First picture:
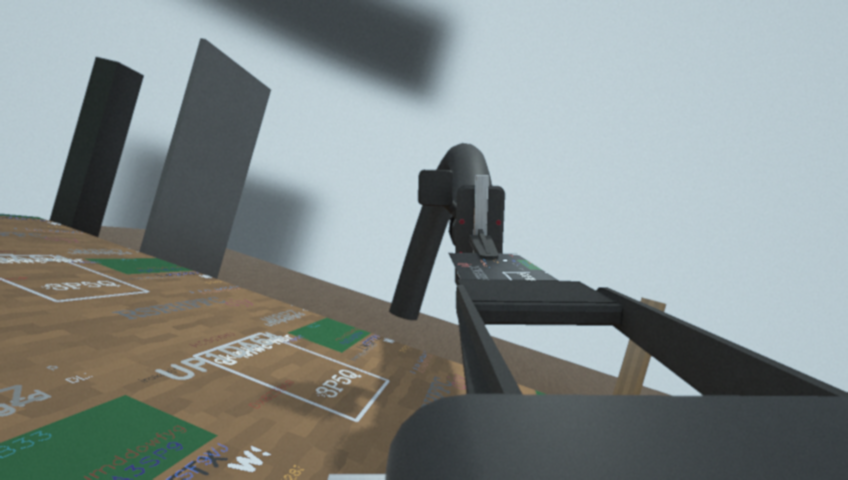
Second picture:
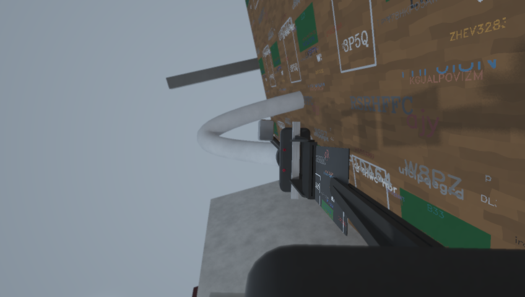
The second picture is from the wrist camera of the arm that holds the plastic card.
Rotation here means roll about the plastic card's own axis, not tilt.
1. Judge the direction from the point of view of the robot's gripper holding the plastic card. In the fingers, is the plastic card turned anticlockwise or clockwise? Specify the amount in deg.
0°
